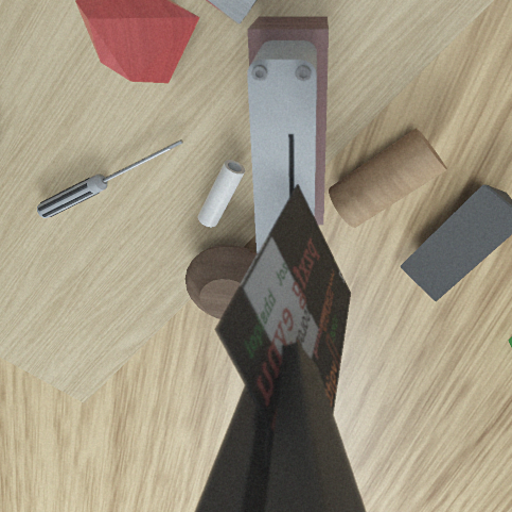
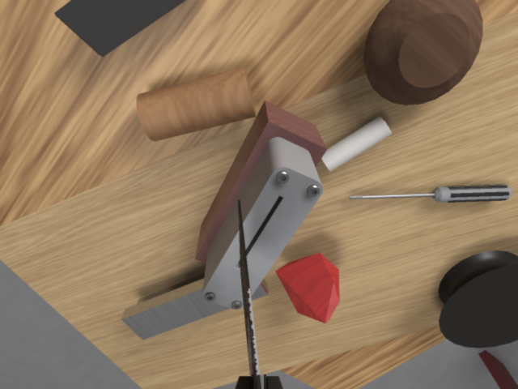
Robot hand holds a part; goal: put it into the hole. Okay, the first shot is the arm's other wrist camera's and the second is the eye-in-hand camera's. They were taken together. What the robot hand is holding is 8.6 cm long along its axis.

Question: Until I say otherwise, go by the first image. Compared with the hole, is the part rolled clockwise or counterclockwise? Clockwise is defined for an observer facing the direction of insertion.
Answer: Counterclockwise
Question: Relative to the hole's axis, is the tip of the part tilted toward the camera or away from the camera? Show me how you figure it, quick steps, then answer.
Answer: Tip at (324, 239)
50 mm back along its center line: (300, 320)
If it were straight, that would be at (326, 341)
The difference has a component of 15.9 px toward the camera
At about 2.32 px/mm, that's 15.9 / 2.32 = 6.9 mm
Its back end leans asin(6.9 / 50) = 8° that way, so its tip points away from the camera
Answer: Away
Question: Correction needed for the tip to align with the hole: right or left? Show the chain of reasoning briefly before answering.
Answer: Tip at (324, 239), hole at (291, 187)
Gap along the axis ≈ 24.3 mm
Pushed straight in, it lands at (323, 207)
Its miss has a component of 32.9 px right
Scale that way ≈ 2.1 px/mm
Offset = 32.9 / 2.1 = 15.7 mm
Answer: Left
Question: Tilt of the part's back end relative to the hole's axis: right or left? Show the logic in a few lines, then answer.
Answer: Tip at (324, 239)
50 mm back along its center line: (300, 320)
If it were straight, that would be at (326, 341)
The difference has a component of 27.1 px left
At about 3.19 px/mm, that's 27.1 / 3.19 = 8.5 mm
Its back end leans asin(8.5 / 50) = 10° that way, so its tip points right
Answer: Left
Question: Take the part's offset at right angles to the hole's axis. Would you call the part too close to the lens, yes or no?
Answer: No
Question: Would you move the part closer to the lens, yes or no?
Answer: Yes
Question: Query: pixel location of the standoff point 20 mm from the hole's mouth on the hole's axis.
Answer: (288, 212)
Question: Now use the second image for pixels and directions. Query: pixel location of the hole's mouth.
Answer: (257, 235)
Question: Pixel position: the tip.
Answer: (240, 240)
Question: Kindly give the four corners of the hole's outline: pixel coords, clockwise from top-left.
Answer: (279, 196), (283, 197), (238, 268), (235, 267)
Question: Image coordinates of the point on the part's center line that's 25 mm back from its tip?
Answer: (244, 286)
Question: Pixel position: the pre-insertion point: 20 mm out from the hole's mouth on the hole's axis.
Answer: (258, 259)
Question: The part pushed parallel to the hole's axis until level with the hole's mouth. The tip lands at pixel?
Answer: (240, 211)
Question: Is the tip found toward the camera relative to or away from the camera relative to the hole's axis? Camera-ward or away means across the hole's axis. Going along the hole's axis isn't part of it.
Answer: Toward
